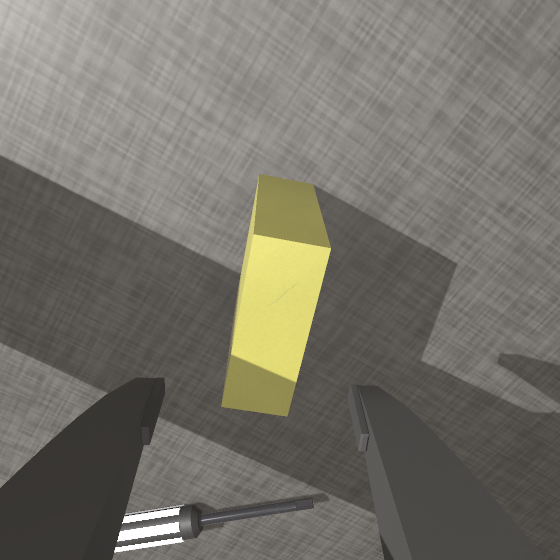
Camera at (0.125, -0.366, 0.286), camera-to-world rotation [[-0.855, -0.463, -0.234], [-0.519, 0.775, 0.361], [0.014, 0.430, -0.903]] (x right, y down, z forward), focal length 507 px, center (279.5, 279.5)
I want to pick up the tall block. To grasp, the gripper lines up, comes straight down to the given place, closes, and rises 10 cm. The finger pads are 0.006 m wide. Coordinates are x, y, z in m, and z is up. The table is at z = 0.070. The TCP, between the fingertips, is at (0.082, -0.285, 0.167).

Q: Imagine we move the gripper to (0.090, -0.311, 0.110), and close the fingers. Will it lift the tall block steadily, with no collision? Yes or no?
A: Yes
